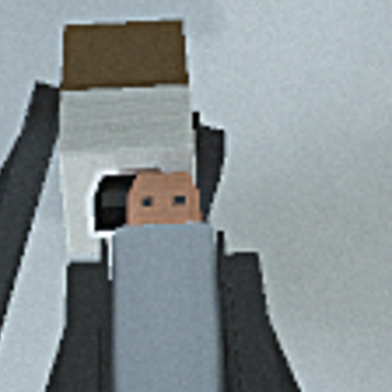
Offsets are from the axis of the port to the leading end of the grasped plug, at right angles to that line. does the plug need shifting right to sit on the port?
no
